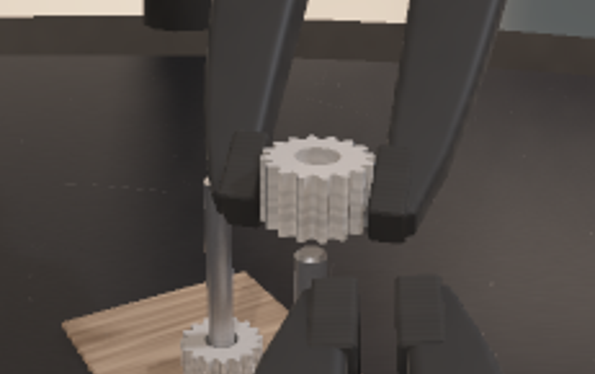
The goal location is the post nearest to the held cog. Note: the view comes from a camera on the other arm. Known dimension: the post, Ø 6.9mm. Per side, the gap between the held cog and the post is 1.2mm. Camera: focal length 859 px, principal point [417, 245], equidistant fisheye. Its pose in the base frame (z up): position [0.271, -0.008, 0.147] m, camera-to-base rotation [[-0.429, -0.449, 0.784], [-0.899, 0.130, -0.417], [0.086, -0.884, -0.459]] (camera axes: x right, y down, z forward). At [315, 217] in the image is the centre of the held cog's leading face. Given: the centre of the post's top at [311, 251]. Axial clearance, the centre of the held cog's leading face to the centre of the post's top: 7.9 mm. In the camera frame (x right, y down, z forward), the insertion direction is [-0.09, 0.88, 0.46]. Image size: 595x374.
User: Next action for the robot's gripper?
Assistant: It's lined up and straight, so push it straight on.
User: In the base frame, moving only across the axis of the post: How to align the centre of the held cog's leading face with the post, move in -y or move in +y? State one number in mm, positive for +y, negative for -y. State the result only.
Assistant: 1
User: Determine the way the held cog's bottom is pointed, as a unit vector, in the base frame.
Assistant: [0.00, -0.01, -1.00]
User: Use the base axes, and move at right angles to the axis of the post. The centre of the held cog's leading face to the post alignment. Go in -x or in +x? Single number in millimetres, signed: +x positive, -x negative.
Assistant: 0
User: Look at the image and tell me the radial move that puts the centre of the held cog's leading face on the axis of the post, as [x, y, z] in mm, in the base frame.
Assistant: [0.4, 0.6, 0.0]
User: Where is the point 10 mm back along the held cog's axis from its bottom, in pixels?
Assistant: [317, 172]
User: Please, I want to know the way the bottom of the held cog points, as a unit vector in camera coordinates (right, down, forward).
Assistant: [-0.08, 0.88, 0.46]
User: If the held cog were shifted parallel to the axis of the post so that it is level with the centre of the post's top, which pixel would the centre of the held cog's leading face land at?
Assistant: [314, 251]
